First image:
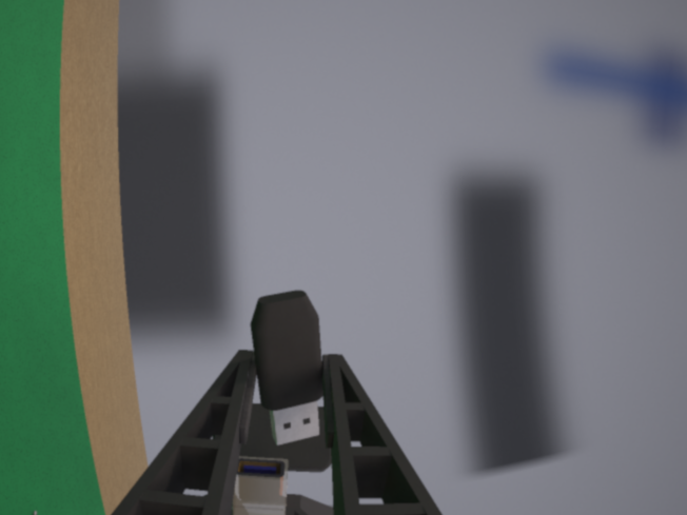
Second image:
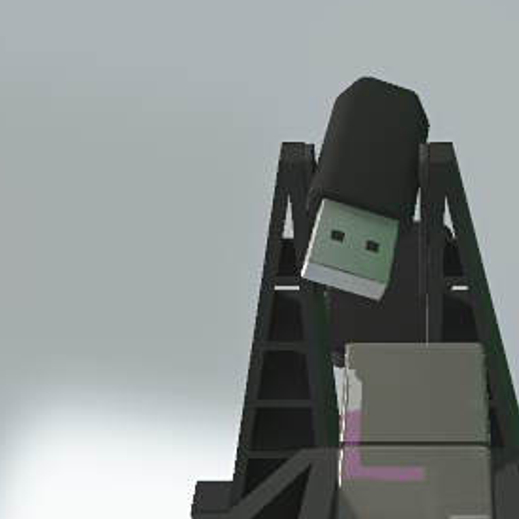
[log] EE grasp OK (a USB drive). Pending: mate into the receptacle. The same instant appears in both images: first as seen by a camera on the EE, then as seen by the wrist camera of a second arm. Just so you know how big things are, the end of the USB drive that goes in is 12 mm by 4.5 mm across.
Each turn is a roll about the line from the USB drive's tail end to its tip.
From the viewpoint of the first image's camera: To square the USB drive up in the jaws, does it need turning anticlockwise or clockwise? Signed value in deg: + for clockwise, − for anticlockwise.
17.9

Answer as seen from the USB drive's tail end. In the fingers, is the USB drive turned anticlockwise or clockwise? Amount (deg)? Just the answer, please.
Anticlockwise, 17.9°
